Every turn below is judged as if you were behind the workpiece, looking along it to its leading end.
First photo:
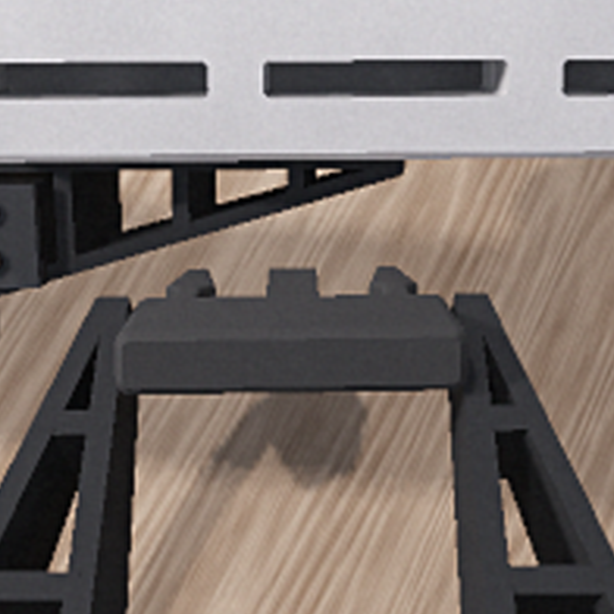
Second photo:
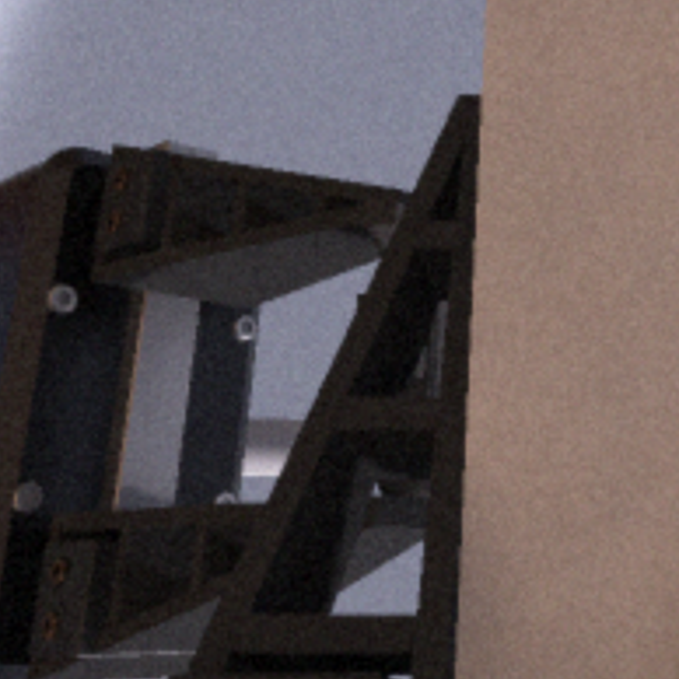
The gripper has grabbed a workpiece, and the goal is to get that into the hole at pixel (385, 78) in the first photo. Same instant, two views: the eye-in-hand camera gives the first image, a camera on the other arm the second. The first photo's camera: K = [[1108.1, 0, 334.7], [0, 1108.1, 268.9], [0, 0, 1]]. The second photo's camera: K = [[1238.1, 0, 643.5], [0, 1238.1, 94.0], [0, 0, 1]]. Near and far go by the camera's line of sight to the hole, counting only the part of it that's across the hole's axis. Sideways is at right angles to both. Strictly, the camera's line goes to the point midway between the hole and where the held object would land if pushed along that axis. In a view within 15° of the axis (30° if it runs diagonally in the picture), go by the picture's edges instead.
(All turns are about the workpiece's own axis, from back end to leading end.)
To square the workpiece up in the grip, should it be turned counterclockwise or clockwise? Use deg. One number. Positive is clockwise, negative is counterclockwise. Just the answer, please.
0.0

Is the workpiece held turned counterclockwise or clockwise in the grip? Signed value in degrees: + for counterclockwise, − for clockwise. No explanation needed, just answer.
0.0

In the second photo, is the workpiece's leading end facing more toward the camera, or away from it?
Toward
